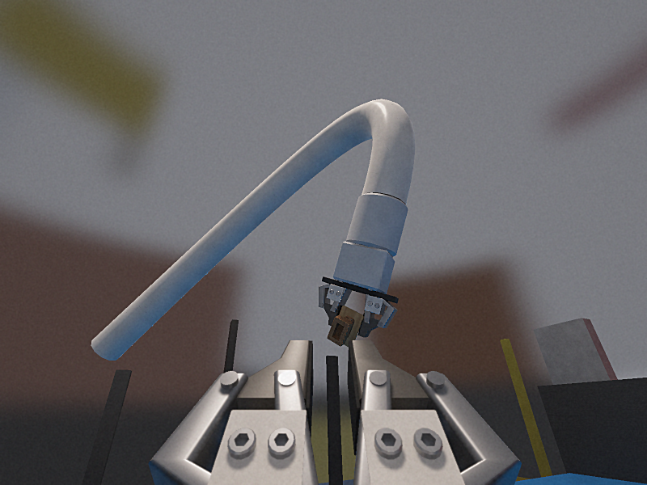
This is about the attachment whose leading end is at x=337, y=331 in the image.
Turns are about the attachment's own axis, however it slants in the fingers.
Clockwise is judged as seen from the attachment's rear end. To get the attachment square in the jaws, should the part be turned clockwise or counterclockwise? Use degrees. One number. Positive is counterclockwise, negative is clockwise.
-10
